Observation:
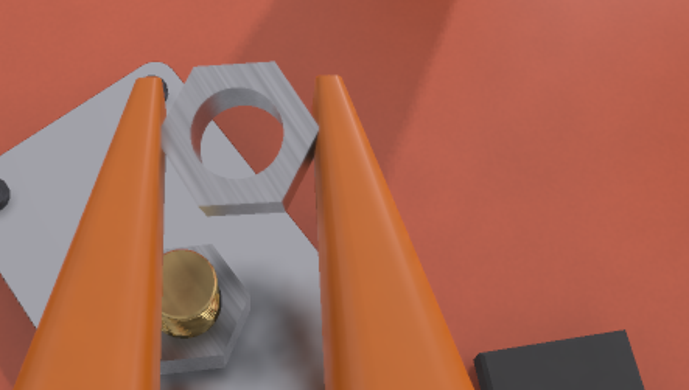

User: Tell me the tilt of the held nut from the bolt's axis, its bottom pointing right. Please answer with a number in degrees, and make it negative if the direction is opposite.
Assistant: 6

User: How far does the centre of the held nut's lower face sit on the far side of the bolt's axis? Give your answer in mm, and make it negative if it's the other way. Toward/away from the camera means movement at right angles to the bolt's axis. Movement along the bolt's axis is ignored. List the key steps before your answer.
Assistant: Bottom at (243, 148), bolt at (180, 282)
Gap along the axis ≈ 22.1 mm
Pushed straight on, it lands at (245, 212)
Its miss has a component of 62.2 px away from the camera
Scale that way ≈ 7.07 px/mm
Offset = 62.2 / 7.07 = 8.8 mm
Answer: 8.8

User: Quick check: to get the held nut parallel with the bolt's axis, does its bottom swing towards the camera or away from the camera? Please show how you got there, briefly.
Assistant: Bottom at (243, 148)
10 mm back along its center line: (235, 129)
If it were straight, that would be at (242, 111)
The difference has a component of 15.9 px towards the camera
At about 8.19 px/mm, that's 15.9 / 8.19 = 1.9 mm
Its upper end leans asin(1.9 / 10) = 11° that way, so its bottom points away from the camera
Answer: Towards

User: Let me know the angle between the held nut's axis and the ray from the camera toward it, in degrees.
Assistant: 13 deg
